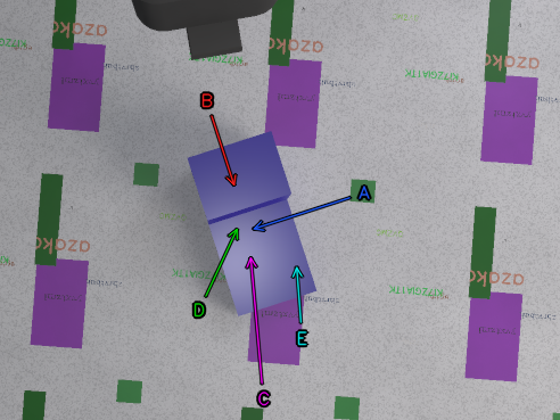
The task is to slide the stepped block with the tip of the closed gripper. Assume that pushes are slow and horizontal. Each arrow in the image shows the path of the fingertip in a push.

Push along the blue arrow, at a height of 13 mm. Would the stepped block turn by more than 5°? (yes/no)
yes
